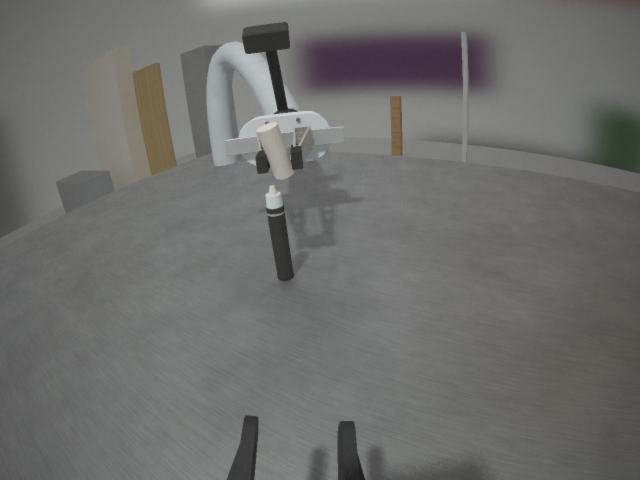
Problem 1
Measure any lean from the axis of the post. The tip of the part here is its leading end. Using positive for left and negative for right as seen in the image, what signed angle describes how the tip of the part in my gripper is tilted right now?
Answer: -13°

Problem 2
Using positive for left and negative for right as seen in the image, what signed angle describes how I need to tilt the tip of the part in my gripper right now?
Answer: 13°

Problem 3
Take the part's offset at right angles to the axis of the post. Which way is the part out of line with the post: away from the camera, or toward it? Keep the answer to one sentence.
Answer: It is out of line away from the camera.

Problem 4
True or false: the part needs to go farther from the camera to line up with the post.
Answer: False

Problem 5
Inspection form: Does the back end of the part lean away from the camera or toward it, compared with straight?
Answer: The back end leans 10° toward the camera.

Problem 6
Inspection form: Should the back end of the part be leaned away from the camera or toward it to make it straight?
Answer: The back end should be leaned 10° away from the camera.

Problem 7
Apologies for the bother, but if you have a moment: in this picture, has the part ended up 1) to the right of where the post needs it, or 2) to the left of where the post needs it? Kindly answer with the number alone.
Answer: 1
